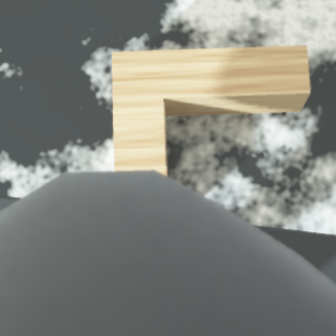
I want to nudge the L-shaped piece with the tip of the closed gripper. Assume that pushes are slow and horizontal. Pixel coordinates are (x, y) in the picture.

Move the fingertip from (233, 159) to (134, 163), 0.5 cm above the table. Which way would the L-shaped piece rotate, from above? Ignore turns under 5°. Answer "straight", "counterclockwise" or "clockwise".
clockwise
